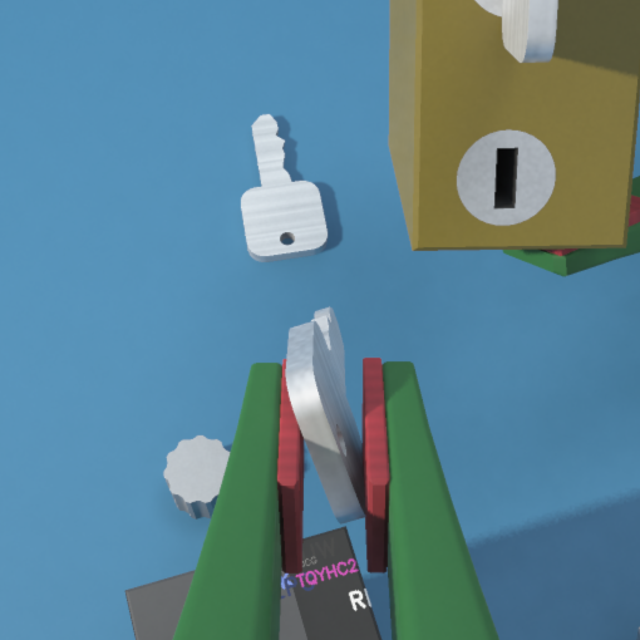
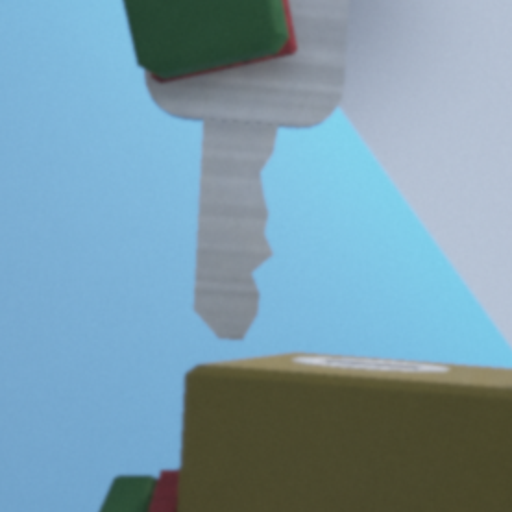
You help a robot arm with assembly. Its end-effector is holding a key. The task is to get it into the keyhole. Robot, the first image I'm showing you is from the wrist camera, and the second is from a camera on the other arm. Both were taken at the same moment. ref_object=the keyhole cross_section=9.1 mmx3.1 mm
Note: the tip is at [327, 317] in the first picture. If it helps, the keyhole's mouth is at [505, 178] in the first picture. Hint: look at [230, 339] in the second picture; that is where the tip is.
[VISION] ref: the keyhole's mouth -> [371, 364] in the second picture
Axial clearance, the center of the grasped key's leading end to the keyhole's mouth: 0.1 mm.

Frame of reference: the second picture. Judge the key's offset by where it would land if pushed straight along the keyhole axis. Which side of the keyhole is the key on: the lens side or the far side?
the far side
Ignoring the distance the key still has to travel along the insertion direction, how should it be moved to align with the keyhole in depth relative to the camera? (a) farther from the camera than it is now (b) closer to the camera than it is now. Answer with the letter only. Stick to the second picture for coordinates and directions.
b
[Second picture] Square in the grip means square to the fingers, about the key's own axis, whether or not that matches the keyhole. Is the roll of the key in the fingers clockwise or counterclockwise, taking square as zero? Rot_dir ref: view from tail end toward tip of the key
Counterclockwise
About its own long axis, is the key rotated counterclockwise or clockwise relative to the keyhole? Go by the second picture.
Counterclockwise
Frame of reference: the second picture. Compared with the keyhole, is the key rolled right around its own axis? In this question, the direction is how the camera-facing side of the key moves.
Yes
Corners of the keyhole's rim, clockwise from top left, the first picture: [496, 148], [518, 147], [515, 208], [493, 208]
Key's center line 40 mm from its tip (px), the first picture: [328, 442]
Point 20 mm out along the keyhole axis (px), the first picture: [529, 218]
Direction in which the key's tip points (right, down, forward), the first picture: [0.03, -0.37, 0.93]
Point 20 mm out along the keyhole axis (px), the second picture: [384, 142]
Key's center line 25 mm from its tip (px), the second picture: [243, 107]
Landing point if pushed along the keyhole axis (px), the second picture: [230, 340]
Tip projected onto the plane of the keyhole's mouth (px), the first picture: [327, 317]
